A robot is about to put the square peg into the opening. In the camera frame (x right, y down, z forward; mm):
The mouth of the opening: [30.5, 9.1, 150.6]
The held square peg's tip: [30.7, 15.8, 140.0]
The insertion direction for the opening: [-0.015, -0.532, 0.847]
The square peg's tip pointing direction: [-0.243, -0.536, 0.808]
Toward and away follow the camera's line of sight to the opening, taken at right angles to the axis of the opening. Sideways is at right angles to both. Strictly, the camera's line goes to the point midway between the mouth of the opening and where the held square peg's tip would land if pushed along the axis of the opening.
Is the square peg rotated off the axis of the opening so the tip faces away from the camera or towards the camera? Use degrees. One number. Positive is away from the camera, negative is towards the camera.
-6.0
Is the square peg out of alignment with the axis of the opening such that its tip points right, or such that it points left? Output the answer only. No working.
left
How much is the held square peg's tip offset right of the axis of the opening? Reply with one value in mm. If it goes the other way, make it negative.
0.0
